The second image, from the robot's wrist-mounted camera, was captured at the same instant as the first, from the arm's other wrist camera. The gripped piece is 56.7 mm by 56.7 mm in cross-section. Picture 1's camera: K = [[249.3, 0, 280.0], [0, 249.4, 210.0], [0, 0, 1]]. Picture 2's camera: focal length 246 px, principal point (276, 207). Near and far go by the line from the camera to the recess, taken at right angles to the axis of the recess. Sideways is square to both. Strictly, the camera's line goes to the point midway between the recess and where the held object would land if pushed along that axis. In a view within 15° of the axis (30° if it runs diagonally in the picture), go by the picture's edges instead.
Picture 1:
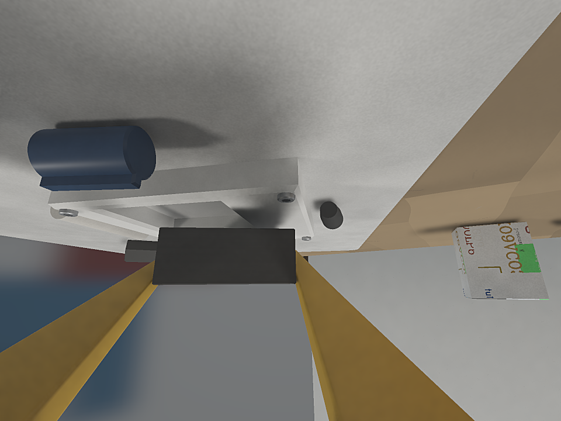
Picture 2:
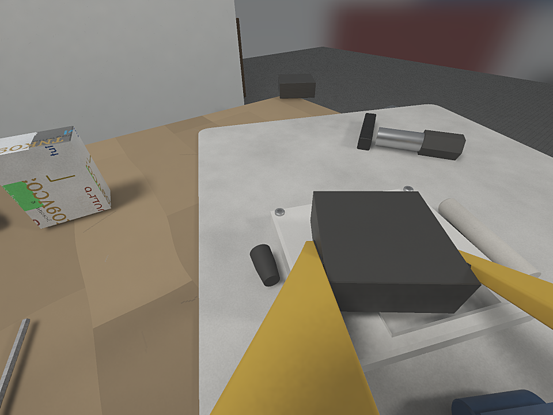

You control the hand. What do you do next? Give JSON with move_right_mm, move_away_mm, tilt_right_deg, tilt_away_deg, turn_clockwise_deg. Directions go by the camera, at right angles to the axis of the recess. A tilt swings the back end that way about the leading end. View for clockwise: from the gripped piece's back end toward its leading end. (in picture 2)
{"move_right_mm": 18.2, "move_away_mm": 18.8, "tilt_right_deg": 0, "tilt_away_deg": 0, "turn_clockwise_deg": -15}
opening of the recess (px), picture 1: (189, 222)
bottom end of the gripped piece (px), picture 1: (235, 239)
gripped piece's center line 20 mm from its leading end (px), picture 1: (233, 278)
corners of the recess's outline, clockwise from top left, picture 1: (94, 211), (218, 202), (257, 231), (172, 235)
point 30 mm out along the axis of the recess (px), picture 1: (184, 279)
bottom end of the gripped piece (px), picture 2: (369, 259)
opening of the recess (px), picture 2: (409, 263)
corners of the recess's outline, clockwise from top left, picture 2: (336, 234), (420, 217), (503, 300), (393, 331)
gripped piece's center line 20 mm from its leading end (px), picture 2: (379, 232)
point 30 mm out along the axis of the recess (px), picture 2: (430, 225)
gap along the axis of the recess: 9.9 mm
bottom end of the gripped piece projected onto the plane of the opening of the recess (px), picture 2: (365, 270)
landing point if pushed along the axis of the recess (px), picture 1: (235, 221)

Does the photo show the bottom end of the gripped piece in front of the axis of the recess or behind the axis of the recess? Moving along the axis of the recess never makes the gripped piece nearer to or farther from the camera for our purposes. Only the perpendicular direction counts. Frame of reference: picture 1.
in front

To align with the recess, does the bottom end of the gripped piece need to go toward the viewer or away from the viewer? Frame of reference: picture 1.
away
